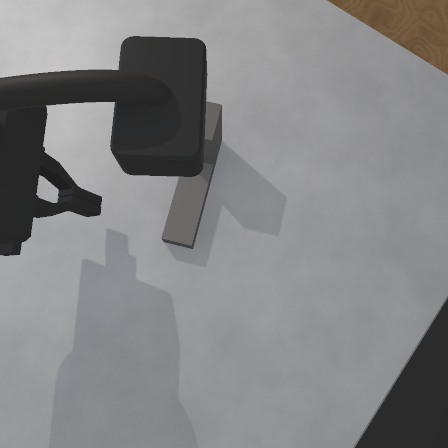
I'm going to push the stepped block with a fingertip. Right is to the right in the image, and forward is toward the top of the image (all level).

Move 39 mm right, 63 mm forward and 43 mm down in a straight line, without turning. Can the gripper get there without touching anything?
No
